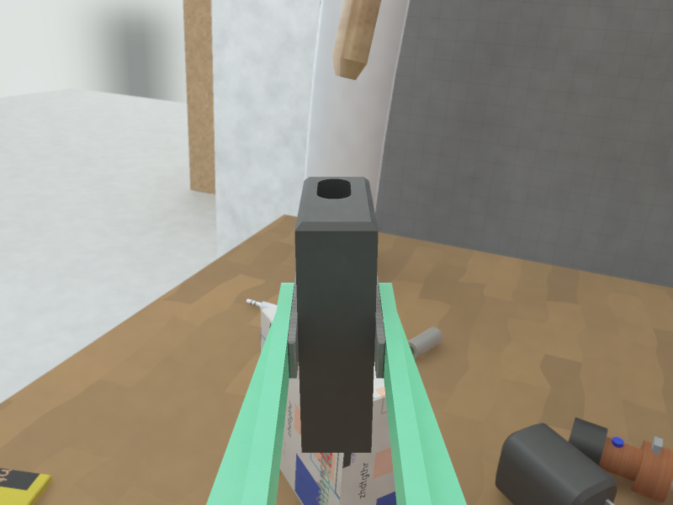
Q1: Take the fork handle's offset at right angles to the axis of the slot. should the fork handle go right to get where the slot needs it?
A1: no

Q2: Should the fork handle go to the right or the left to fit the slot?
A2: It should go to the left.

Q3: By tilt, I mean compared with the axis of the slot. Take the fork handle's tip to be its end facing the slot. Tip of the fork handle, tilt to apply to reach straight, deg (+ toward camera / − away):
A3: -6°

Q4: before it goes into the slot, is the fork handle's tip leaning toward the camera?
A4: yes

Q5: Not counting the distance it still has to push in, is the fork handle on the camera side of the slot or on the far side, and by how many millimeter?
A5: On the camera side, 5.8 mm.

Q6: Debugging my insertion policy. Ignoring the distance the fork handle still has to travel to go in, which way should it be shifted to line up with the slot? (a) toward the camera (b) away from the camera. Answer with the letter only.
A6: b

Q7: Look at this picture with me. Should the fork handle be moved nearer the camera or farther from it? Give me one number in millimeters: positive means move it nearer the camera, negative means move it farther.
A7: -5.8 mm

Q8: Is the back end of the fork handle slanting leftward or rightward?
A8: It slants rightward.

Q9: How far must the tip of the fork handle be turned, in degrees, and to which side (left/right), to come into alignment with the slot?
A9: 12 degrees, right

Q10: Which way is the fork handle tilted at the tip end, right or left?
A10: Left
